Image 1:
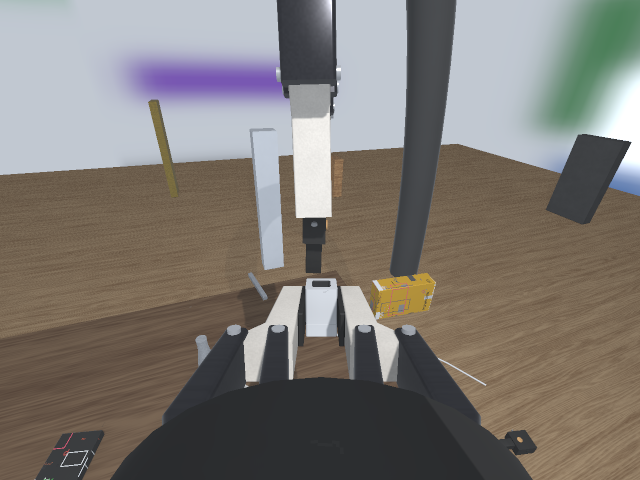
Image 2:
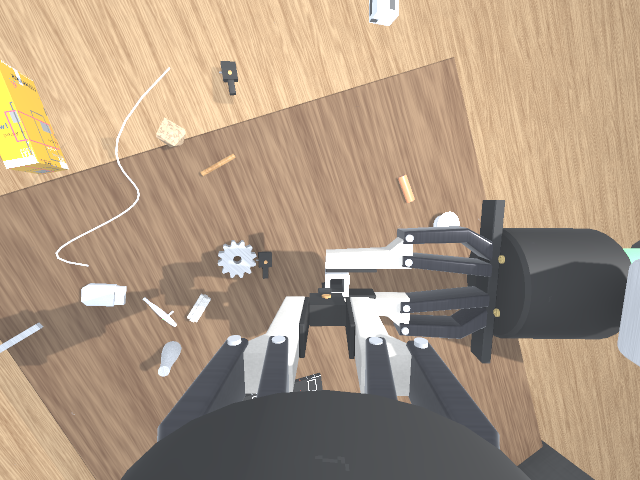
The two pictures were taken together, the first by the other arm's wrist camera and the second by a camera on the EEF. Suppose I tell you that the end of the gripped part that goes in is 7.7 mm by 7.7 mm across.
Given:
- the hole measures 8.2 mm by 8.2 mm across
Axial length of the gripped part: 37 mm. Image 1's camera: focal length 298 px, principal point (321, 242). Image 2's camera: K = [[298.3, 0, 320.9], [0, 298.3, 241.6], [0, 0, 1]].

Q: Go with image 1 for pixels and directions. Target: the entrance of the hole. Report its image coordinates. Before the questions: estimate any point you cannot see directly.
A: (321, 283)

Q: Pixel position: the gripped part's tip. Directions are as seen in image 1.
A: (313, 270)

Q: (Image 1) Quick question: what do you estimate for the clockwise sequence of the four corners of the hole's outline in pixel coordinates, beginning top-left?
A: (313, 280), (329, 280), (330, 286), (312, 286)

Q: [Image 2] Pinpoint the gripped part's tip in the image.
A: (324, 293)

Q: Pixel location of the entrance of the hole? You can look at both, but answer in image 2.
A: (337, 285)

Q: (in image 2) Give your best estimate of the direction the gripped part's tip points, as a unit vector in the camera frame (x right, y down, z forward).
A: [-0.04, -0.11, 0.99]

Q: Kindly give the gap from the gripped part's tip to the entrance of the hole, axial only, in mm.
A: 4 mm

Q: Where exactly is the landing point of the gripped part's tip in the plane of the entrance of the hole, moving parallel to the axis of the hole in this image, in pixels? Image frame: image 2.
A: (324, 291)

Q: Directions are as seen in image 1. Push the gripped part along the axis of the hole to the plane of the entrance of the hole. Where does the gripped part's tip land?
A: (313, 277)

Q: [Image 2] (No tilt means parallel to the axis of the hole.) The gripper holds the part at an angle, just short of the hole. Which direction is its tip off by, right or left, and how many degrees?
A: Left, 2 degrees

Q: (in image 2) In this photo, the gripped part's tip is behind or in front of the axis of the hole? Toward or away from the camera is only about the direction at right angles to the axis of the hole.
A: Behind

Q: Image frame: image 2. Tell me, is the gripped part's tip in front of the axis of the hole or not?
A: No

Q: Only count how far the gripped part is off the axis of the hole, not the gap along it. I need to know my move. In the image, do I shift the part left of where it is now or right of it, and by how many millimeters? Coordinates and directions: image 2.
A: Right of it, 8 mm
